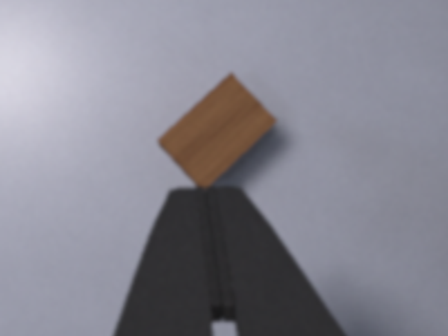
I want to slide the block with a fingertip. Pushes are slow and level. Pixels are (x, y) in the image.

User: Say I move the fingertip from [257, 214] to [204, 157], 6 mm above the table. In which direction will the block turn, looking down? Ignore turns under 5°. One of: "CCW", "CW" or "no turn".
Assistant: CW
